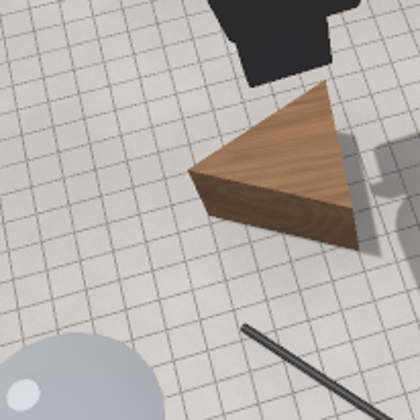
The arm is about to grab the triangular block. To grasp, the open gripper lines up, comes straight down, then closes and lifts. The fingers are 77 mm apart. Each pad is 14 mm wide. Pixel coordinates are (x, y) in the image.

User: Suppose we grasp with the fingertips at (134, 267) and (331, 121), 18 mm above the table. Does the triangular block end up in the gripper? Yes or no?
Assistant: No
